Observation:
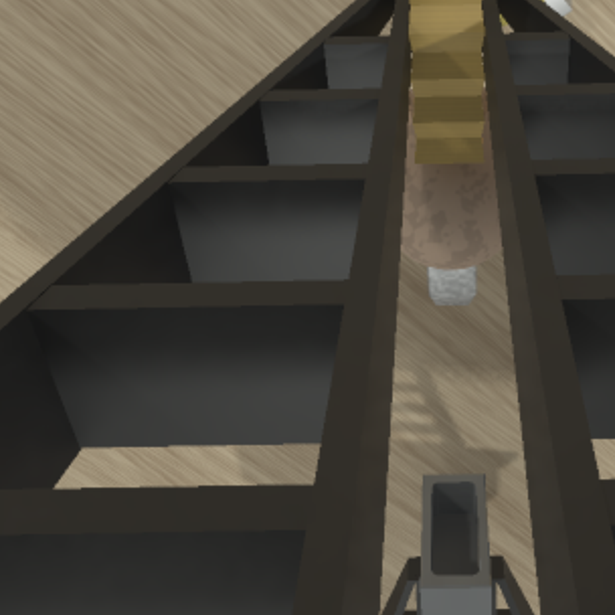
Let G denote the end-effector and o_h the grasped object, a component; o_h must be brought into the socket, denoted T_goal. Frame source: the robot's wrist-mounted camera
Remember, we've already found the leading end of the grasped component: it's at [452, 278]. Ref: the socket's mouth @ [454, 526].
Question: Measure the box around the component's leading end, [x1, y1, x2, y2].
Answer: [435, 253, 470, 305]
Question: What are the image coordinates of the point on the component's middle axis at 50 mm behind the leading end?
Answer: [446, 15]
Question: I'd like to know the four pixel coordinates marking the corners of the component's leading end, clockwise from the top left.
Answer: [435, 253], [467, 253], [470, 304], [435, 305]
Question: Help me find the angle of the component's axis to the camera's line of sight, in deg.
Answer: 45°
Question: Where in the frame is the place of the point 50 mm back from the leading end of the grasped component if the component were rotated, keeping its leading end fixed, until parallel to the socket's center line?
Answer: [446, 13]
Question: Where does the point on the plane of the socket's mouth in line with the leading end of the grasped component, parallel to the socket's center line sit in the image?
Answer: [457, 527]
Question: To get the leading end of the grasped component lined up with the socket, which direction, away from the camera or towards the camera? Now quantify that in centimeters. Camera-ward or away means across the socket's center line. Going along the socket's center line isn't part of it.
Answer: Away, 0.04 cm
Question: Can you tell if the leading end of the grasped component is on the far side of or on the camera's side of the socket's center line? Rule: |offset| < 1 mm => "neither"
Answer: neither
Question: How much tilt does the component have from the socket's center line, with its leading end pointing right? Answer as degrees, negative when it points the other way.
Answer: 0
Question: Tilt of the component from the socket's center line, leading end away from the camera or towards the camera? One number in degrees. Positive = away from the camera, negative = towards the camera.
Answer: 1
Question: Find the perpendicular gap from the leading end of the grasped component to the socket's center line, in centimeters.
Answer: 0.08 cm
